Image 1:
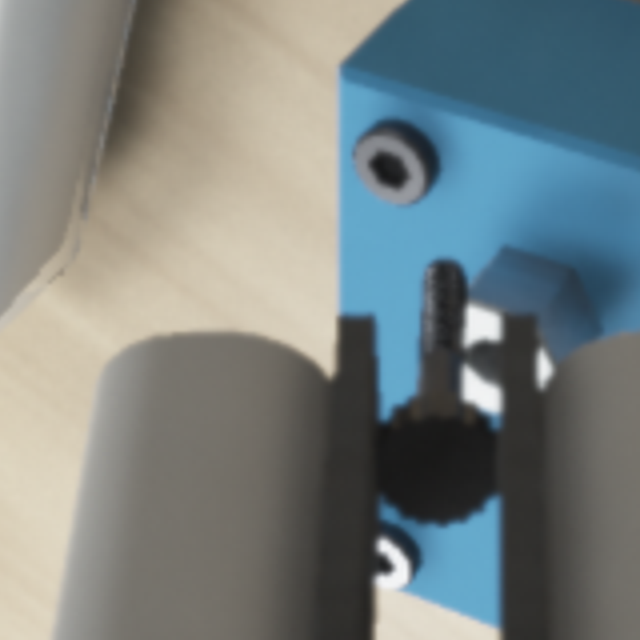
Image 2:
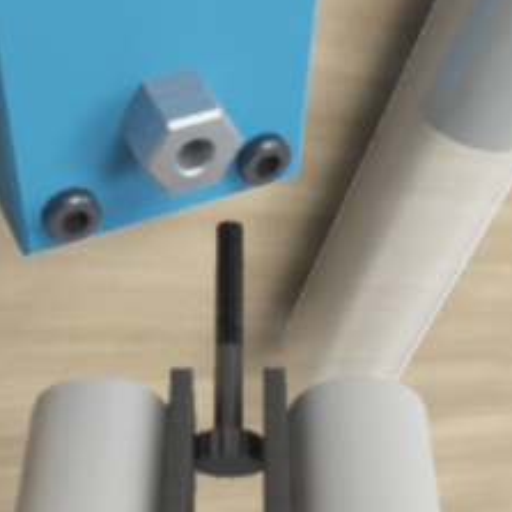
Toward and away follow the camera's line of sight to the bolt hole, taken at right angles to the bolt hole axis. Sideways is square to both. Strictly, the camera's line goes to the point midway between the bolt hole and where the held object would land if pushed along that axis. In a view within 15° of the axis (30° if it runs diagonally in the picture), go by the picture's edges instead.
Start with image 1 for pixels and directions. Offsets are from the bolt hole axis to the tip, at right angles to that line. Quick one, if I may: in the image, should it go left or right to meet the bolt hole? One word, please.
right
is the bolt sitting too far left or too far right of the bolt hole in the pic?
too far left
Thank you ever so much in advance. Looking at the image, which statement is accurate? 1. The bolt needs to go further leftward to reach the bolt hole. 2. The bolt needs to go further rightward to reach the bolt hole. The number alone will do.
2
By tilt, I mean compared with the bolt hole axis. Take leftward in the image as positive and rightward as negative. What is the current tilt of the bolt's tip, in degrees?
15°
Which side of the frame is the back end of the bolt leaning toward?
Right
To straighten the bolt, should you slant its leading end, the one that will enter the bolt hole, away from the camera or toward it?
toward
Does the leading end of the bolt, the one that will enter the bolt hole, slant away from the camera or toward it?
away
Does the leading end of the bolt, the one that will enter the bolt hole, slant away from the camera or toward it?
away
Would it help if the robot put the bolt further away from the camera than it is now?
Yes
